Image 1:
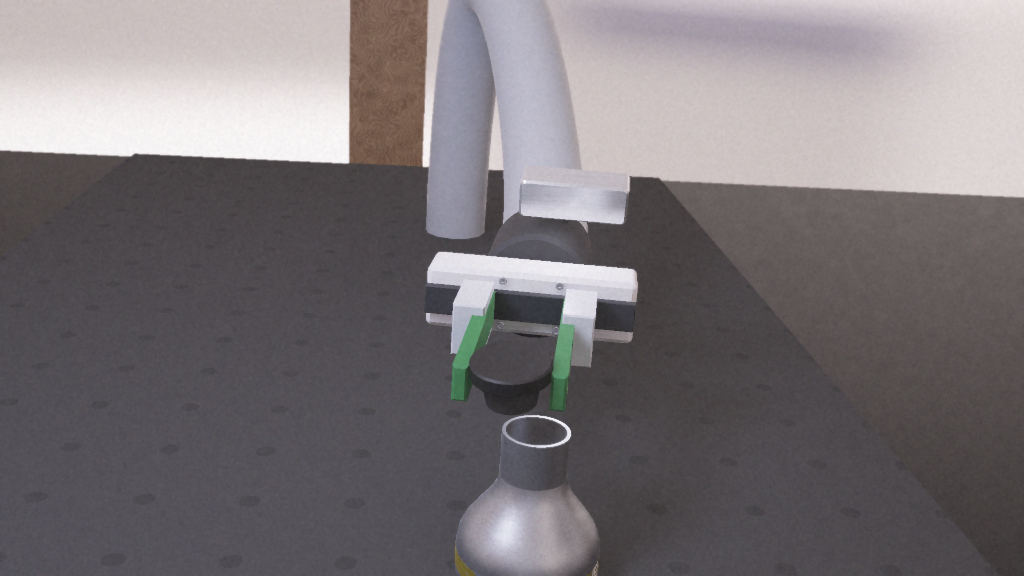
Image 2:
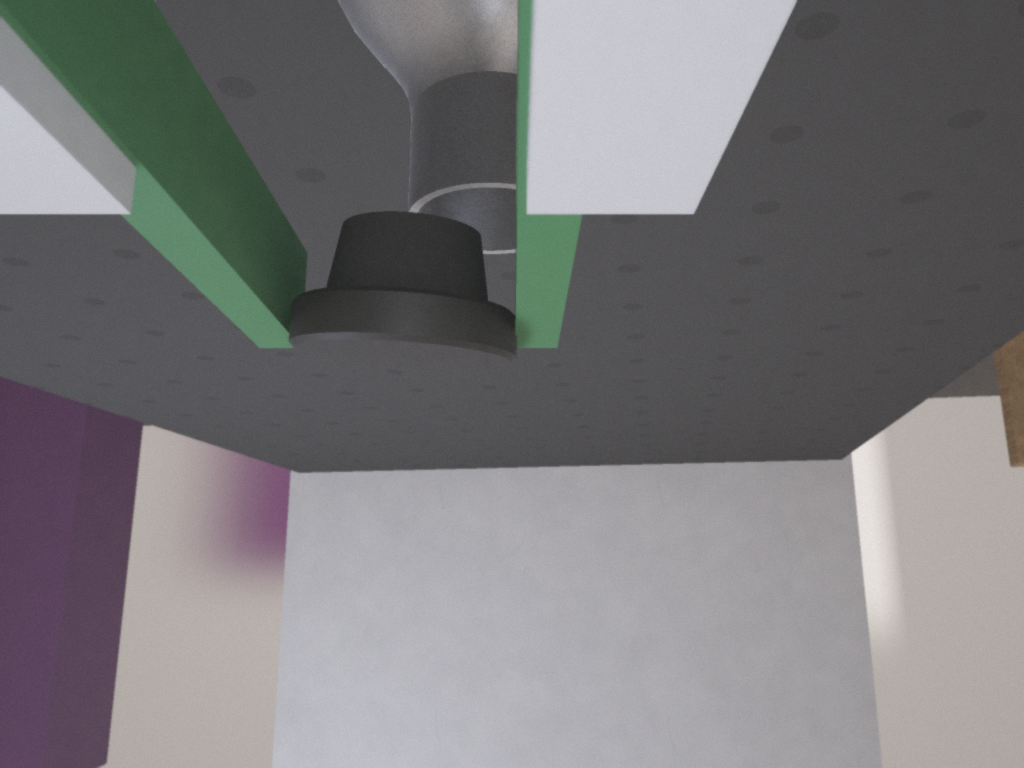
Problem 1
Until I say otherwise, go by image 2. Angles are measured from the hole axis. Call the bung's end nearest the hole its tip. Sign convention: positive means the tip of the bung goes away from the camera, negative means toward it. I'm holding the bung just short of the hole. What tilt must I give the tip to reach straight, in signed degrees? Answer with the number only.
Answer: 8

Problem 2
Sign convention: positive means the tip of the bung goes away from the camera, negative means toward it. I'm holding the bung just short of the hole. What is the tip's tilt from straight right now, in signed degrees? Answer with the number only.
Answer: -8

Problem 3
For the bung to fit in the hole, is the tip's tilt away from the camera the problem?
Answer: No

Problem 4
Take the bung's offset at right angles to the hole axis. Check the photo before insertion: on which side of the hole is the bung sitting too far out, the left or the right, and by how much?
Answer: The left, 15.4 mm

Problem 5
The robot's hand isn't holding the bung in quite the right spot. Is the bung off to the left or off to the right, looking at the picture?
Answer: It's off to the left.

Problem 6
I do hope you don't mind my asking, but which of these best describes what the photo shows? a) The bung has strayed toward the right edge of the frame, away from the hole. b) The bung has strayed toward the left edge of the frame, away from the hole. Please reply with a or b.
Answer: b

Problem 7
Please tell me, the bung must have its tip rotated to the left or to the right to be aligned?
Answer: To the left.

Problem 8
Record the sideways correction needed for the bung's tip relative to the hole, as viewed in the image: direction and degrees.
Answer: Left, 3°

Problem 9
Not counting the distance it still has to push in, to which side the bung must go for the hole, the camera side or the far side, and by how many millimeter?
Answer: To the far side, 12.3 mm.

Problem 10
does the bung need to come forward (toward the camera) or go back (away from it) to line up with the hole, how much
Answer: back, 12.3 mm

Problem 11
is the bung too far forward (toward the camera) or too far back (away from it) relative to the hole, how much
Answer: too far forward, 12.3 mm
